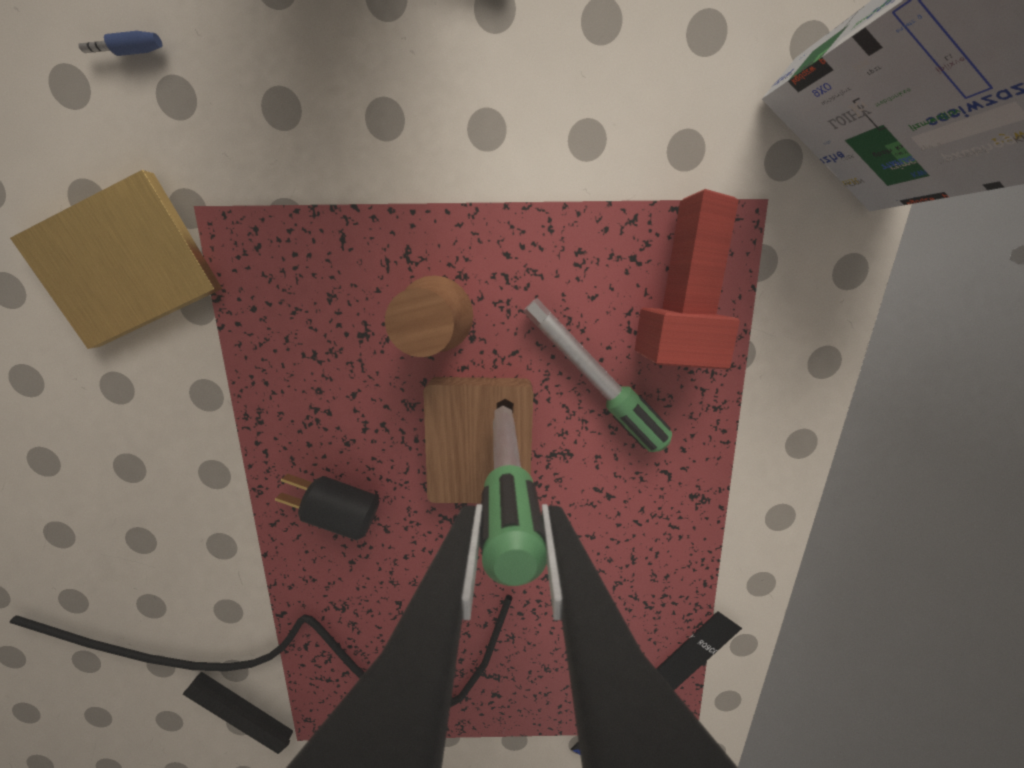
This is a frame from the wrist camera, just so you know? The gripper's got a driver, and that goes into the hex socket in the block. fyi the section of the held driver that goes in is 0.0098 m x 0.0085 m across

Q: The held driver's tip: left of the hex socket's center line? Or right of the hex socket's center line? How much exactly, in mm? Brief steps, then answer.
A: Tip at (503, 414), hex socket at (505, 408)
Gap along the axis ≈ 10.2 mm
Pushed straight in, it lands at (503, 408)
Its miss has a component of 1.7 px left
Scale that way ≈ 1.94 px/mm
Offset = 1.7 / 1.94 = 0.9 mm
Answer: 0.9 mm left
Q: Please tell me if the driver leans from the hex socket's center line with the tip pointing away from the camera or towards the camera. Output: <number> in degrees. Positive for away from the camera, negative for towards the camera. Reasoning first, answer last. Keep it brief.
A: If it were straight, the driver would be seen about 19° from end-on
It's seen about 21° from end-on
Its rear end leans 21 - 19 = 2° away from the camera, so its tip points towards the camera
Answer: -2
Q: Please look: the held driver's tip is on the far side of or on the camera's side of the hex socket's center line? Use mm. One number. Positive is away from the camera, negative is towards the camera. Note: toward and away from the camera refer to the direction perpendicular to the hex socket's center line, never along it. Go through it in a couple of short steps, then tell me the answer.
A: Tip at (503, 414), hex socket at (505, 408)
Gap along the axis ≈ 10.2 mm
Pushed straight in, it lands at (503, 408)
Its miss has a component of 0.3 px away from the camera
Scale that way ≈ 1.85 px/mm
Offset = 0.3 / 1.85 = 0.2 mm
Answer: 0.2
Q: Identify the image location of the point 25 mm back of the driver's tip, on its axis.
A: (504, 435)
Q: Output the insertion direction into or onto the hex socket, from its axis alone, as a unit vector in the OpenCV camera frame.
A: [-0.01, -0.25, 0.97]
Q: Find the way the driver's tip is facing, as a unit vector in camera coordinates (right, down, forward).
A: [-0.05, -0.28, 0.96]
